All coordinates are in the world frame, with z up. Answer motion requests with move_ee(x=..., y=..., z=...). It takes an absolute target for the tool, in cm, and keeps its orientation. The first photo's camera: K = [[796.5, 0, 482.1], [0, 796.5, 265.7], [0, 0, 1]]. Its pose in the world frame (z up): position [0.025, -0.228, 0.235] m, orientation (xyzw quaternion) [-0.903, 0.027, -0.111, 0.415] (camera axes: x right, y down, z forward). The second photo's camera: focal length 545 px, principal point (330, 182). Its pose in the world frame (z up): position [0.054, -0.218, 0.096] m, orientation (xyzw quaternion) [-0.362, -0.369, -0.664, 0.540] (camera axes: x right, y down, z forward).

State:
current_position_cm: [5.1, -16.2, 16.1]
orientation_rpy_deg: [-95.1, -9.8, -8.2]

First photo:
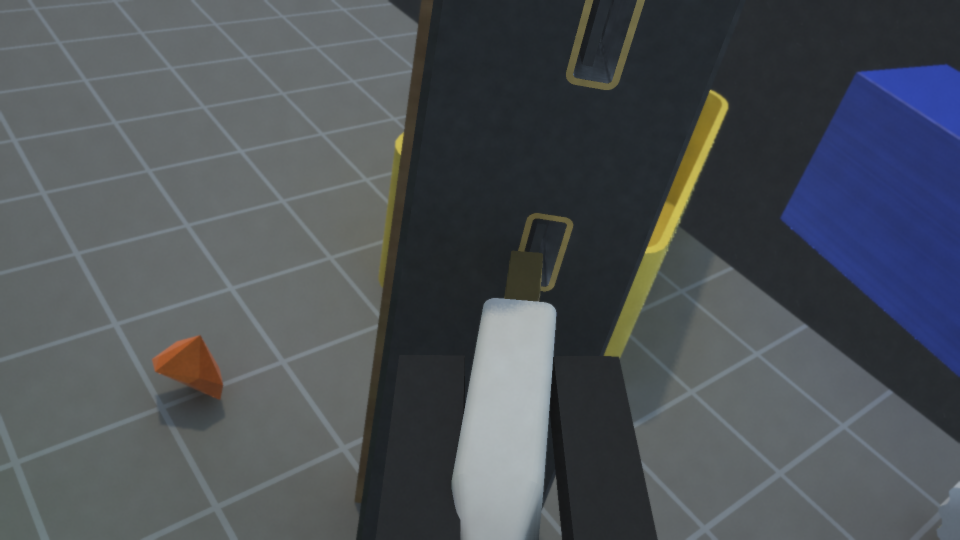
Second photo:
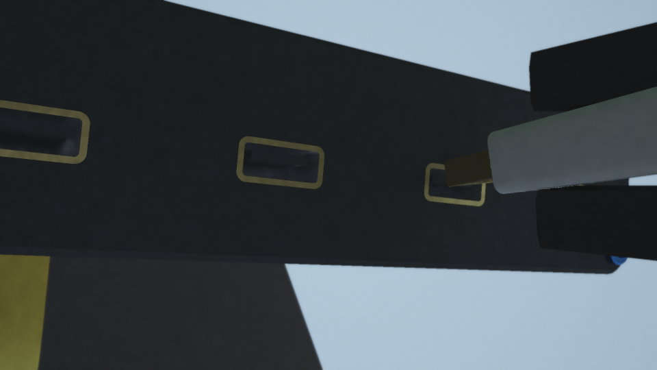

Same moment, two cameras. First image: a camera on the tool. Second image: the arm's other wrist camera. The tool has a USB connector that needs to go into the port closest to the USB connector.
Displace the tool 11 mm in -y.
move_ee(x=5.1, y=-17.3, z=16.1)
